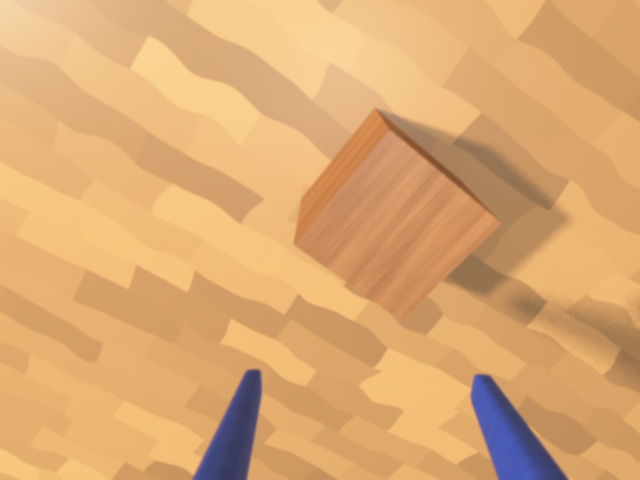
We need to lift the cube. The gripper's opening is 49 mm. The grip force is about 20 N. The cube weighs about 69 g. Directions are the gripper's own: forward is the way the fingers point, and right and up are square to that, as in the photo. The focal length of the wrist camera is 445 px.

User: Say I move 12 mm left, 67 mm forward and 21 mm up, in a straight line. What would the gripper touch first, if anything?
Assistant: The cube

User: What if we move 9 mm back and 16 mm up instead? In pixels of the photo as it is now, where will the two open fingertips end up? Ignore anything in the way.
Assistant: (252, 348) and (496, 353)
